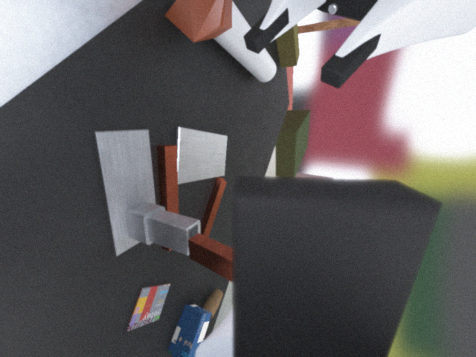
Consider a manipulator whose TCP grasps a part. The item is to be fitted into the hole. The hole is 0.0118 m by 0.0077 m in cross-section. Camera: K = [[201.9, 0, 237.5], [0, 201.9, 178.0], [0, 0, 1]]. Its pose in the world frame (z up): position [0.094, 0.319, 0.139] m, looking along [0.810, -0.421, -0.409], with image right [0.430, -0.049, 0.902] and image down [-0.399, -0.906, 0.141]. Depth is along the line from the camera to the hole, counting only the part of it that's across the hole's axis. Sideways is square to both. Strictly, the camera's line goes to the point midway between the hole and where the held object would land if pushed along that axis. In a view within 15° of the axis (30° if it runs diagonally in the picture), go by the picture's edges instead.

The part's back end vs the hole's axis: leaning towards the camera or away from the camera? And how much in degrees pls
Towards, 6 degrees
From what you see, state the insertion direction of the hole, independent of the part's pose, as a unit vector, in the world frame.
[0.00, 0.00, -1.00]
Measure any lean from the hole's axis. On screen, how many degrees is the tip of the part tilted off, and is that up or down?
6°, up
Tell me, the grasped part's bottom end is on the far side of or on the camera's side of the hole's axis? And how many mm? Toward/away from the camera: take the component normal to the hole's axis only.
Camera's side, 2.8 mm
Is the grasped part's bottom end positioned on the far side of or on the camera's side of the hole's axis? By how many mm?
Camera's side, 2.8 mm
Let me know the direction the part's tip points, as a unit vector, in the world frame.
[0.15, -0.02, -0.99]
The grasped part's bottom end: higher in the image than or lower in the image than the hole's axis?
Lower
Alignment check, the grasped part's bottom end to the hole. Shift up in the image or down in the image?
Up
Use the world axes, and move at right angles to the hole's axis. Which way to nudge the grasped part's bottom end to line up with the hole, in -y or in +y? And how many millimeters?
+y, 0.3 mm
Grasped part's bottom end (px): [194, 245]
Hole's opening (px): [194, 237]
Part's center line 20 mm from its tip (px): [225, 261]
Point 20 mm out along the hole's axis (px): [228, 248]
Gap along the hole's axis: 3.1 mm
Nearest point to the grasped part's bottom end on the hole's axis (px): [199, 239]
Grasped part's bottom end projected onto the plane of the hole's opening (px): [189, 243]
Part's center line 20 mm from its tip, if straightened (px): [229, 257]
